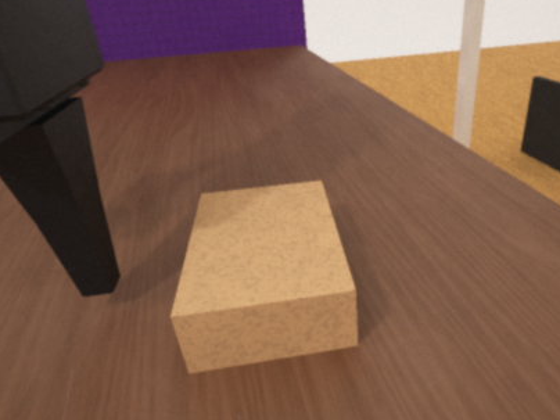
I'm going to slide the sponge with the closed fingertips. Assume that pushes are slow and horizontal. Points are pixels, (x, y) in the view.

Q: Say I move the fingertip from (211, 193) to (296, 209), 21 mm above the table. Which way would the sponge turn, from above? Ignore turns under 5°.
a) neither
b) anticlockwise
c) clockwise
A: c
